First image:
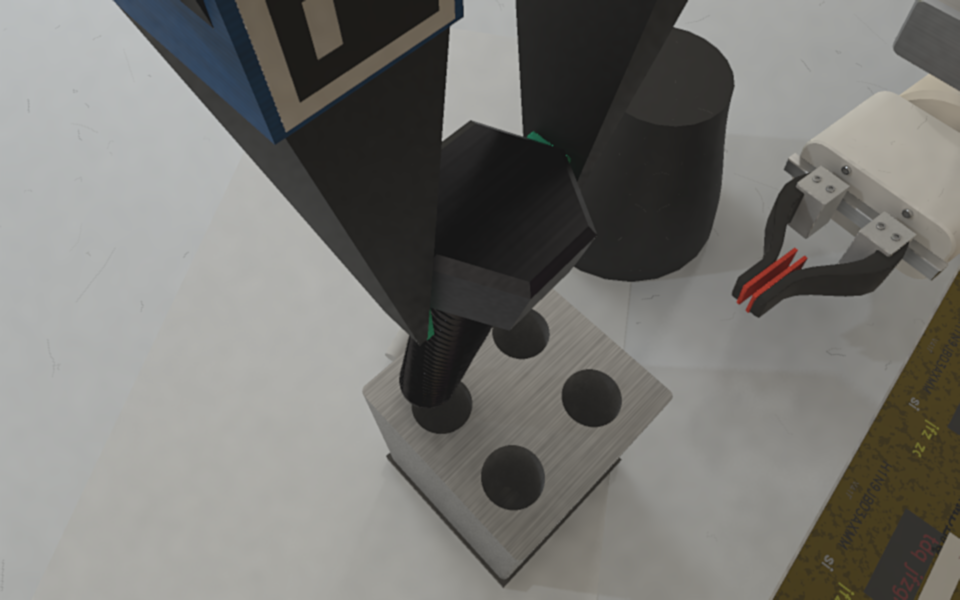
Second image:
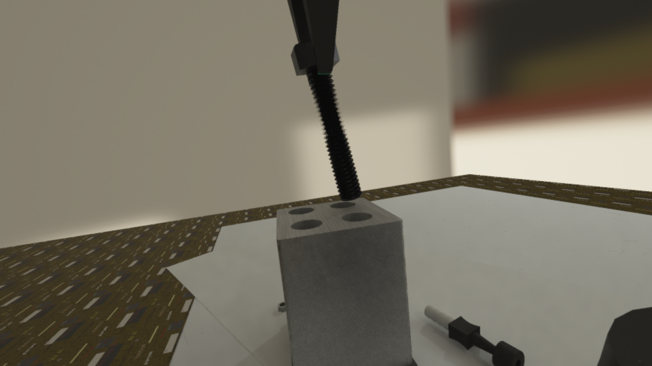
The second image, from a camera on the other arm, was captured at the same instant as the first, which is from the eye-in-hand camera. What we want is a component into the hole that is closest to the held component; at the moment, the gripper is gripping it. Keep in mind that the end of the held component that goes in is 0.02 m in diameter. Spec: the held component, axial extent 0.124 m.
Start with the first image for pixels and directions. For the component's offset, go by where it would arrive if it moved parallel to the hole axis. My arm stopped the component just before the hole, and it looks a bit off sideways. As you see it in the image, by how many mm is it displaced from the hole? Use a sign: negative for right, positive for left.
+4.0 mm
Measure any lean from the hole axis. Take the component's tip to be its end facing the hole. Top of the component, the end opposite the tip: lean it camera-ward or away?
Away
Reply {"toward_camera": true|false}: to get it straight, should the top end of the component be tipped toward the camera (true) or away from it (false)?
{"toward_camera": false}
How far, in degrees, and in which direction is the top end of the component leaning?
8.5° to the right
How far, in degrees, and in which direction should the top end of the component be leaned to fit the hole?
8.5° to the left
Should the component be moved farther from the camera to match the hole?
No
